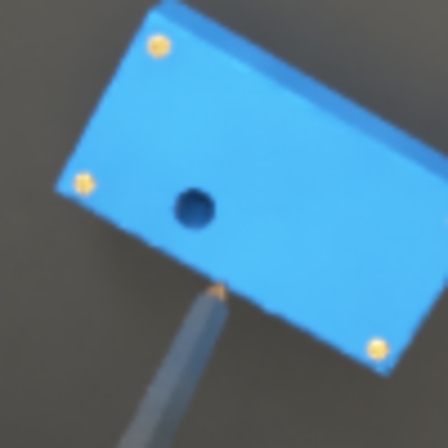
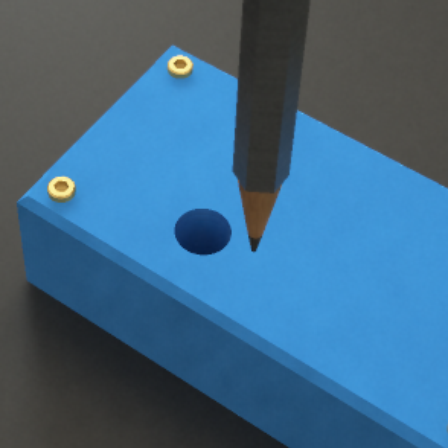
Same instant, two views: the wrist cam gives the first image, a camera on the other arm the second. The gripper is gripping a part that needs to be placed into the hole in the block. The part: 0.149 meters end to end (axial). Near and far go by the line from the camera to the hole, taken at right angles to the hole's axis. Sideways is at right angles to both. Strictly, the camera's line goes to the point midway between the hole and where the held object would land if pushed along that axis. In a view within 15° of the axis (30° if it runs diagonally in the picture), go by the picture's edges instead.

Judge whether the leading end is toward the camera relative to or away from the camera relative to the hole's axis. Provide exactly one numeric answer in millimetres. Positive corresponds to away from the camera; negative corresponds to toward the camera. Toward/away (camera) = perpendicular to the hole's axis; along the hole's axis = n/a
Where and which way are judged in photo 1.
7.7

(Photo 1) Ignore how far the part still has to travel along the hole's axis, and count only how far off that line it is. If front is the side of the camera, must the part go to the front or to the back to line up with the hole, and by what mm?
To the front, 7.7 mm.

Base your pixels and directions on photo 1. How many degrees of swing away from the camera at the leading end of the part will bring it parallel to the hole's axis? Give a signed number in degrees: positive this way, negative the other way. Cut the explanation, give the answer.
0

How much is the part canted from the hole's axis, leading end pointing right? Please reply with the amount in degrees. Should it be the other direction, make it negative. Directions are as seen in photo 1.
2

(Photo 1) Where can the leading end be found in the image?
(223, 282)

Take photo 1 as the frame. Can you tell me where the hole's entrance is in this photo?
(194, 209)

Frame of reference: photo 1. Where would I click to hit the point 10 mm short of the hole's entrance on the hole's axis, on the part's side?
(187, 222)

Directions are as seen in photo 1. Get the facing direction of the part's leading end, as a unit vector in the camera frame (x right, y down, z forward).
[0.00, -0.27, 0.96]

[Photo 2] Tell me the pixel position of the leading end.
(253, 249)

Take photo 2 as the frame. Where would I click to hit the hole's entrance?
(202, 231)

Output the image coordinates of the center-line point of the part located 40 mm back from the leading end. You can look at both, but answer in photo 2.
(271, 60)

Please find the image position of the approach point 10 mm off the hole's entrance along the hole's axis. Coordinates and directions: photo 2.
(205, 194)

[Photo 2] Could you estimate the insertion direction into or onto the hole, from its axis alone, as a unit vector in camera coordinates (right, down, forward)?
[-0.03, 0.62, 0.78]

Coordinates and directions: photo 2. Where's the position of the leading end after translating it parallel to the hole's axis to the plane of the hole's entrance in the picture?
(247, 297)

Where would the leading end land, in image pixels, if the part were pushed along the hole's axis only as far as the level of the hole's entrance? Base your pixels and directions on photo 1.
(231, 262)

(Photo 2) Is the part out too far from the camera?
No

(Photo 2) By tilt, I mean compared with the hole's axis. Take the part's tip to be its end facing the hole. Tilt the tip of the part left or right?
Left

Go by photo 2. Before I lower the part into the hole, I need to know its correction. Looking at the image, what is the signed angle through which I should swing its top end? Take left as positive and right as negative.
-2°
